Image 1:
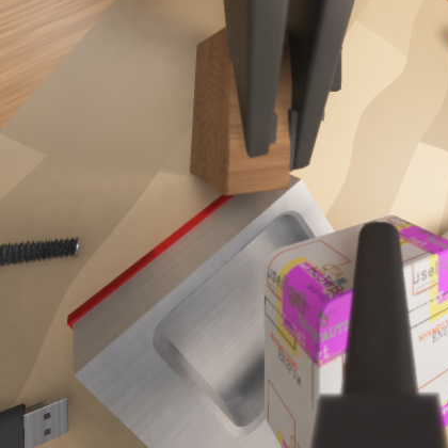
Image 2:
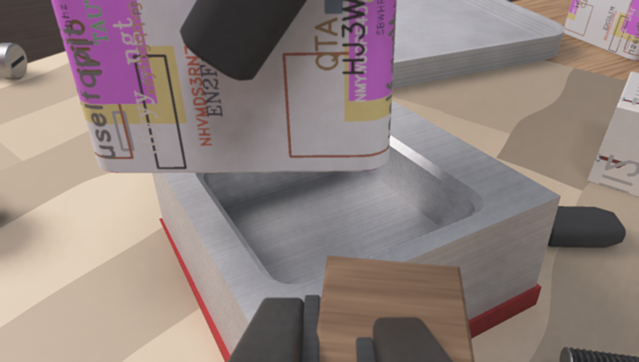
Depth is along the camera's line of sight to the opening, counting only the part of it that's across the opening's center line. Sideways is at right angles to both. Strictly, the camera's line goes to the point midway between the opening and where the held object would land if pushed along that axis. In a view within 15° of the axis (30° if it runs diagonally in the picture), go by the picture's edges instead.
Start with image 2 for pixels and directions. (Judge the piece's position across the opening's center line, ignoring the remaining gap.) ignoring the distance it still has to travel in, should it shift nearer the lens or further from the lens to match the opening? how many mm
further from the lens, 8 mm
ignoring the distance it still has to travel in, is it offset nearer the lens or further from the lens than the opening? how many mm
nearer the lens, 8 mm
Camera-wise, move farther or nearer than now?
Farther
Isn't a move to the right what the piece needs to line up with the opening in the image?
Yes
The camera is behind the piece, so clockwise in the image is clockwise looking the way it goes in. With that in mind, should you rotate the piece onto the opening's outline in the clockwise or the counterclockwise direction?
Rotate it in the counterclockwise direction.
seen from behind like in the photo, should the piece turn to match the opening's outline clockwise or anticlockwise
anticlockwise
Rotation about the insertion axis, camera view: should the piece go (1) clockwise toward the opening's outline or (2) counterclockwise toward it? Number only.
2
